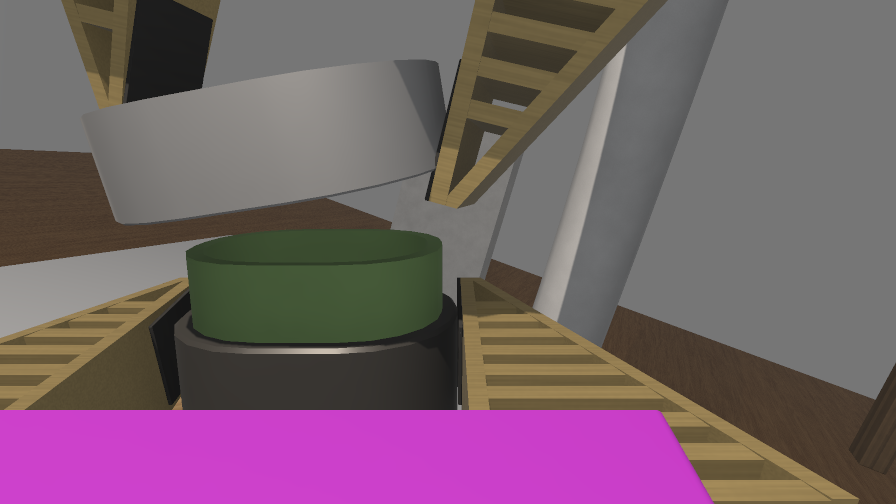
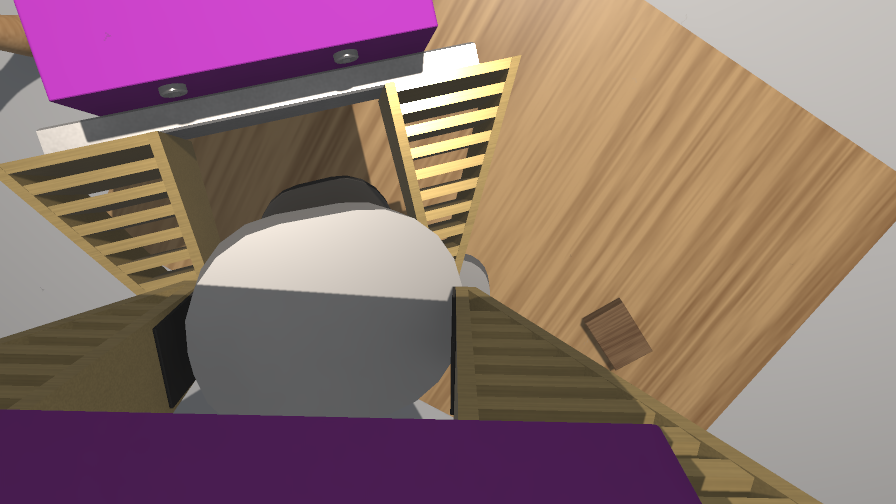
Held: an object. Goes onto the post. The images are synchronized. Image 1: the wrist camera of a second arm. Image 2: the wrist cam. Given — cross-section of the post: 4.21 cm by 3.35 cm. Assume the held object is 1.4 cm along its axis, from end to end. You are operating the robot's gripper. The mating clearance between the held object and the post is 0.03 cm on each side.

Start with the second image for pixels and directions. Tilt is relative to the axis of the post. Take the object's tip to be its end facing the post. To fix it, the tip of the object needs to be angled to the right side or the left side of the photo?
It needs to be angled to the right side.
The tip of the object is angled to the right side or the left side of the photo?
It is angled to the left side.
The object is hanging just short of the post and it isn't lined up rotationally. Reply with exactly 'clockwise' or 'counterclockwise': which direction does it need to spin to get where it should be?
counterclockwise
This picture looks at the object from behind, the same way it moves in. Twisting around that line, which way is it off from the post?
Clockwise.
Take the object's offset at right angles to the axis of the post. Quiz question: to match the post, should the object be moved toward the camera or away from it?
Away from it
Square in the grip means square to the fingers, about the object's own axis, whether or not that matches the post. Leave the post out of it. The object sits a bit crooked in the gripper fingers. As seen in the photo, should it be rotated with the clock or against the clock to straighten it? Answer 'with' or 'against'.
with
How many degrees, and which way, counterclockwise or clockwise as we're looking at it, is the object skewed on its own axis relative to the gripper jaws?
9 degrees counterclockwise
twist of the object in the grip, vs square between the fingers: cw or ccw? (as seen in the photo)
ccw
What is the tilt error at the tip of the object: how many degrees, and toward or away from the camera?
6° away from the camera
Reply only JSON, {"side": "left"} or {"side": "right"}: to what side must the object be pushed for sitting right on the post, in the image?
{"side": "right"}
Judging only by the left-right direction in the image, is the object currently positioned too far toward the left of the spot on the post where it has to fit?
Yes
